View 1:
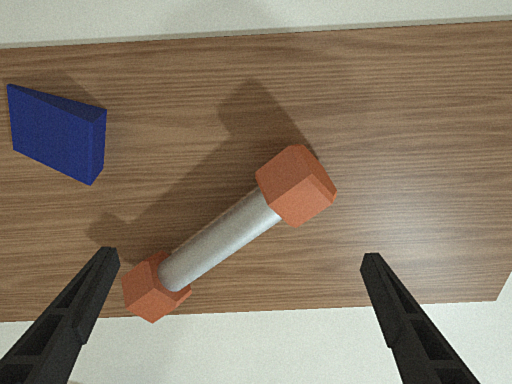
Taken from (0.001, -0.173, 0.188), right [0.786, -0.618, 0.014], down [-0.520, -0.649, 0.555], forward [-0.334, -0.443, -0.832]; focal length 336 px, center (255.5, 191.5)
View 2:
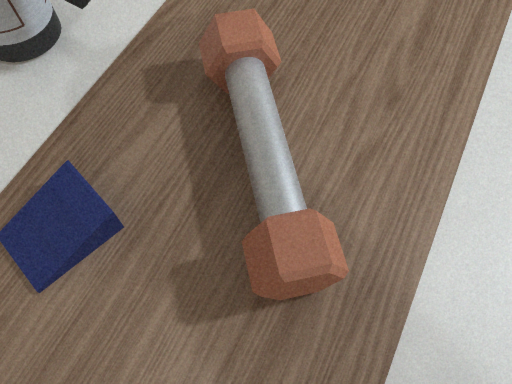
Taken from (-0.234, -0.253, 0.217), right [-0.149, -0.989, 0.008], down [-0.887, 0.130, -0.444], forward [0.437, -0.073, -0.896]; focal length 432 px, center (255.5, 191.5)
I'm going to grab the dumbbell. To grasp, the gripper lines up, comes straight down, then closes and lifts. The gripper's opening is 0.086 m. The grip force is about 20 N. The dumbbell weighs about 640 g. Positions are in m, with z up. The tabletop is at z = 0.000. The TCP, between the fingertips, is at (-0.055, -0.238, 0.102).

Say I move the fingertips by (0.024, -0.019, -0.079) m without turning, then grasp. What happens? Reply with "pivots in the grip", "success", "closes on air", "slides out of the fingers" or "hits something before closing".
slides out of the fingers

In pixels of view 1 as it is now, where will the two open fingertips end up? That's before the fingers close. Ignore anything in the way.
(223, 152) and (377, 157)

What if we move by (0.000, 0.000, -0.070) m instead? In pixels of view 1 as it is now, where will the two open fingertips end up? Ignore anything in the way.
(162, 161) and (325, 166)

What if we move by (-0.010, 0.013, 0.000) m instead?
(68, 247) and (317, 252)
